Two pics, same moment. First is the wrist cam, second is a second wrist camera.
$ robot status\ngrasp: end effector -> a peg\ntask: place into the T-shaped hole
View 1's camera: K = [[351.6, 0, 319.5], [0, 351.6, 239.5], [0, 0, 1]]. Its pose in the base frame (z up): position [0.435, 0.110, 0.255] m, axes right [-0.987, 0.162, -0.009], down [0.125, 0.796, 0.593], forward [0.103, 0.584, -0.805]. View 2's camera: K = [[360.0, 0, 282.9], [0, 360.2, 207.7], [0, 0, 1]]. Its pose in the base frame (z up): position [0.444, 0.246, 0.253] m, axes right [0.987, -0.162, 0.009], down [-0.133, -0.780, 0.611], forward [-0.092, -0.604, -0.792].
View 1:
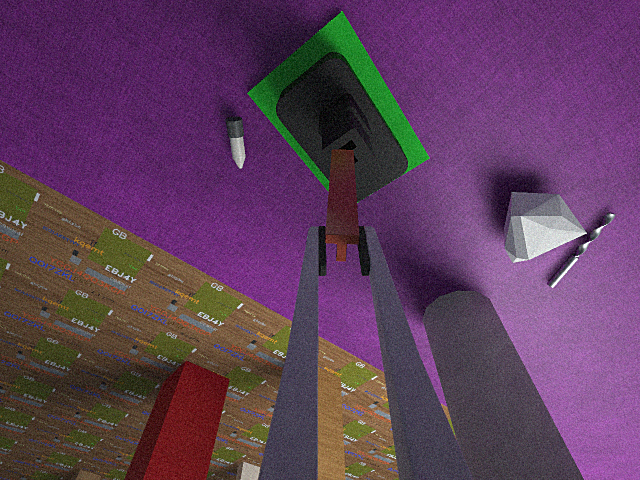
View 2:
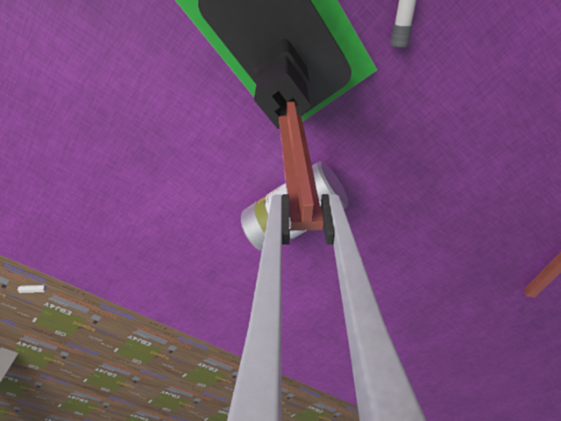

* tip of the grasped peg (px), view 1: (342, 159)
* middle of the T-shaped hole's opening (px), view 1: (348, 155)
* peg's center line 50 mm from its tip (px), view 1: (341, 210)
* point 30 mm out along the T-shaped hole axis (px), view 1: (352, 182)
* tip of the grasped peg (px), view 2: (290, 112)
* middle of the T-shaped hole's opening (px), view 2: (282, 102)
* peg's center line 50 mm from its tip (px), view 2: (300, 174)
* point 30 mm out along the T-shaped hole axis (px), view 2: (282, 130)
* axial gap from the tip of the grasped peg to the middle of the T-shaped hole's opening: 9.0 mm
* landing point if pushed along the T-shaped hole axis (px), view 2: (290, 105)
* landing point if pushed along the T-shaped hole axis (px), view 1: (341, 152)
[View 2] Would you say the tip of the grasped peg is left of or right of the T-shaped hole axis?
right
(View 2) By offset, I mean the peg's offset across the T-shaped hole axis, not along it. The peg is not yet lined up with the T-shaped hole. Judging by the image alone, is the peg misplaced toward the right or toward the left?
Toward the right
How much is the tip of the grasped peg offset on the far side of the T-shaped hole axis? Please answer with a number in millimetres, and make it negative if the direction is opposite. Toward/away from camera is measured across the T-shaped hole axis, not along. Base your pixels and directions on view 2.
1.4
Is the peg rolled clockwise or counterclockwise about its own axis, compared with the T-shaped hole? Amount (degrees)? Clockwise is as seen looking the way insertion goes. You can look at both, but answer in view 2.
clockwise, 37 degrees
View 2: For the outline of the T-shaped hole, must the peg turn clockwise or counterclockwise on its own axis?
counterclockwise
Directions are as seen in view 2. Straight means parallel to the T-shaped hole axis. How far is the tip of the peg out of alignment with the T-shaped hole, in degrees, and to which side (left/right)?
3 degrees, left
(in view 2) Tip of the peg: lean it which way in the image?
Right
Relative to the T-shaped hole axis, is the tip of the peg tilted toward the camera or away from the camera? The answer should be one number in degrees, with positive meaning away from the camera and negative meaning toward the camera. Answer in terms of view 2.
-2
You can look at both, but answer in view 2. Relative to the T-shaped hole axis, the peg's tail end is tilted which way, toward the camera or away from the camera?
away
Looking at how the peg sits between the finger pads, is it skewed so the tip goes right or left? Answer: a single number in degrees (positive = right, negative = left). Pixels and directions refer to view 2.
-3
